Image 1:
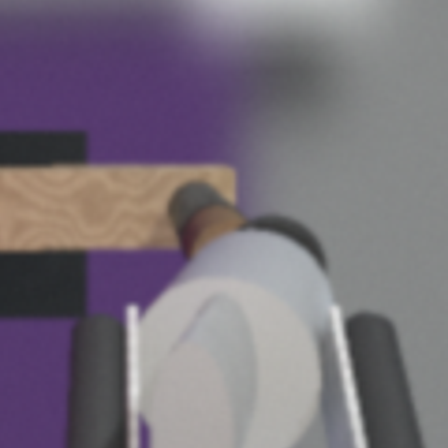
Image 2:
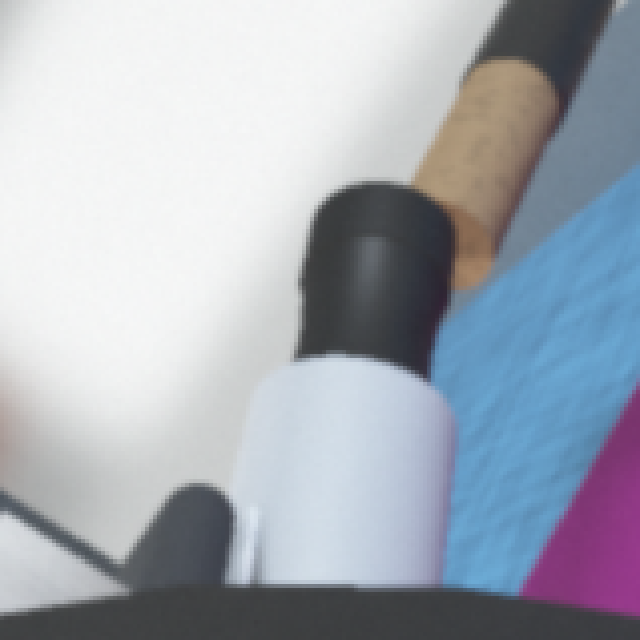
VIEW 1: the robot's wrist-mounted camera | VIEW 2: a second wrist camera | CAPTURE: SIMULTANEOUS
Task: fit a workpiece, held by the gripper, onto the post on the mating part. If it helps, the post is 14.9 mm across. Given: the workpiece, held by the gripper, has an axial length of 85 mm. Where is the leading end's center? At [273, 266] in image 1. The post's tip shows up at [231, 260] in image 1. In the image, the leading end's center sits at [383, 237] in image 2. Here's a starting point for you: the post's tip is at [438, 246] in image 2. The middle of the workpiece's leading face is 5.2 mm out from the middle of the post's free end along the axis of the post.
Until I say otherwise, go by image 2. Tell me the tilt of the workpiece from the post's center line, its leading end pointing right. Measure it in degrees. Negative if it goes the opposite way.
-14

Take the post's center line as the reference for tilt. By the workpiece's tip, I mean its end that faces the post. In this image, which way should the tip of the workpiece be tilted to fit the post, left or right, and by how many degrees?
Right, 14 degrees

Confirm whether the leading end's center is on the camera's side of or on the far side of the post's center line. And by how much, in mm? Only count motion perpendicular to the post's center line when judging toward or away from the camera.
camera's side, 1.7 mm

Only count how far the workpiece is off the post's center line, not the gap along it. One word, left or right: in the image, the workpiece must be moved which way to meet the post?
right

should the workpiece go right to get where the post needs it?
yes
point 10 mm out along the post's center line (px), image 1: [237, 268]
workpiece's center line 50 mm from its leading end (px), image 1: [237, 342]
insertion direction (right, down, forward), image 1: [0.01, 0.02, 1.00]
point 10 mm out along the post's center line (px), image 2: [413, 296]
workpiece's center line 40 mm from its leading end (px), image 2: [340, 496]
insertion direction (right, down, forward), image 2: [0.38, -0.76, 0.53]
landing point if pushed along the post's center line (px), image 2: [396, 212]
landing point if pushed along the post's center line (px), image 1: [270, 262]

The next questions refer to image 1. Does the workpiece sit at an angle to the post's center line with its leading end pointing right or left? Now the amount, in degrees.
right, 13°

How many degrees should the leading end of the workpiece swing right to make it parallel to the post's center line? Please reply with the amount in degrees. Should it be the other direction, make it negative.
-13

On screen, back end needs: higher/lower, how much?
Higher, 4°

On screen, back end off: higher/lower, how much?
Lower, 4°
